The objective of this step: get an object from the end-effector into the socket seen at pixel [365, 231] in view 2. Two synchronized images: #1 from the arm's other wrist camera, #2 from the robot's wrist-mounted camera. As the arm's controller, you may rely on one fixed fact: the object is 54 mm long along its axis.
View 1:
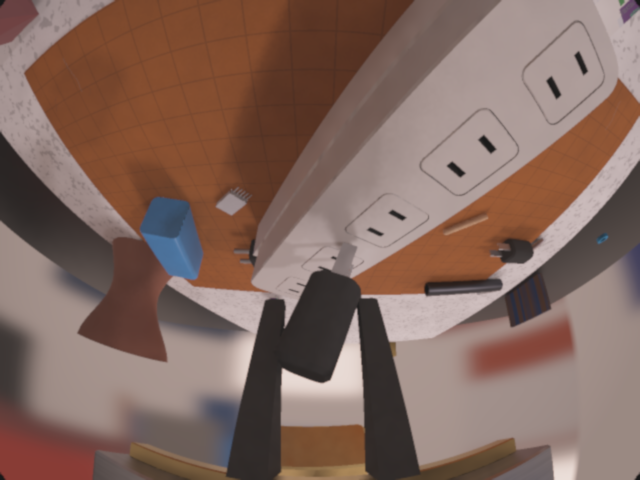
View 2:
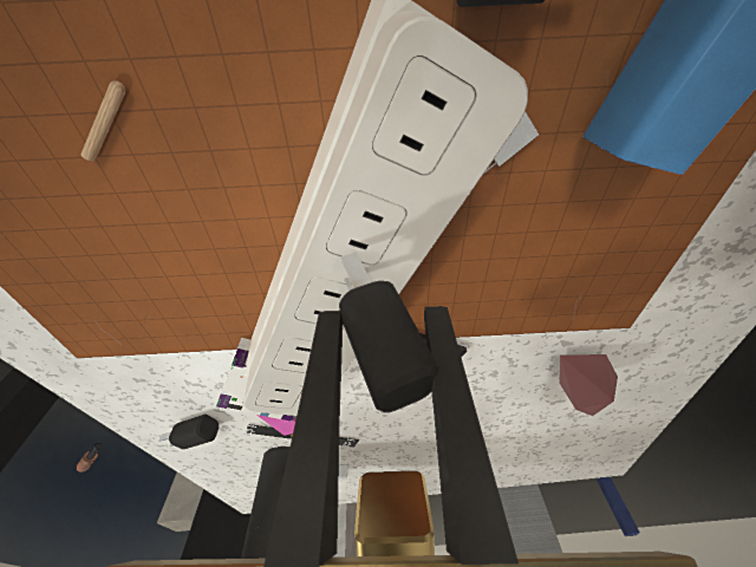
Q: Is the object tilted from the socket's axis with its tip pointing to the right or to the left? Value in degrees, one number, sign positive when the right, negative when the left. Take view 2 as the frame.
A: -14

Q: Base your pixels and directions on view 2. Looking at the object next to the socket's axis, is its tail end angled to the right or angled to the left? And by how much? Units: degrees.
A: right, 14°

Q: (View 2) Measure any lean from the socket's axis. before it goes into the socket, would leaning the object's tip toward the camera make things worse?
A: yes

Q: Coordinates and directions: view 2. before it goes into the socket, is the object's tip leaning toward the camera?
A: yes

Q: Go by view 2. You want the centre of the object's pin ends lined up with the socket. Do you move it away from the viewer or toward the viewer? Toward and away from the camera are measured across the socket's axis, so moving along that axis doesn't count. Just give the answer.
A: toward

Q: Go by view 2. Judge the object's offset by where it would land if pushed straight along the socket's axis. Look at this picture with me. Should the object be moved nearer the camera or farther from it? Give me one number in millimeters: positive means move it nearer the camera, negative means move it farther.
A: +13.9 mm

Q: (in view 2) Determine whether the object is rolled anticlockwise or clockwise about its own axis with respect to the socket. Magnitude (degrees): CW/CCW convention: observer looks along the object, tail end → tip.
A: anticlockwise, 30°

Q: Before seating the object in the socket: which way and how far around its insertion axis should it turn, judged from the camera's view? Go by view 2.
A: clockwise 30°
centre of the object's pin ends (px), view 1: [348, 254]
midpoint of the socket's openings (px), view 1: [331, 264]
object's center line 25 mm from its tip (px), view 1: [330, 302]
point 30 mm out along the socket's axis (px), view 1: [325, 324]
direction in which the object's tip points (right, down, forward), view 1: [0.35, -0.69, 0.64]
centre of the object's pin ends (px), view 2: [349, 266]
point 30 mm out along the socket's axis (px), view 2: [375, 288]
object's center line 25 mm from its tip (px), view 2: [373, 317]
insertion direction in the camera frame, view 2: [-0.12, -0.68, 0.73]
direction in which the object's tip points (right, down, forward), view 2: [-0.37, -0.73, 0.58]
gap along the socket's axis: 0.0019 m
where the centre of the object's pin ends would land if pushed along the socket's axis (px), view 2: [349, 263]
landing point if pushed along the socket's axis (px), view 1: [349, 250]

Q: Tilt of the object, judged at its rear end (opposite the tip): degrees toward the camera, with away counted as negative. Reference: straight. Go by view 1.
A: 9°
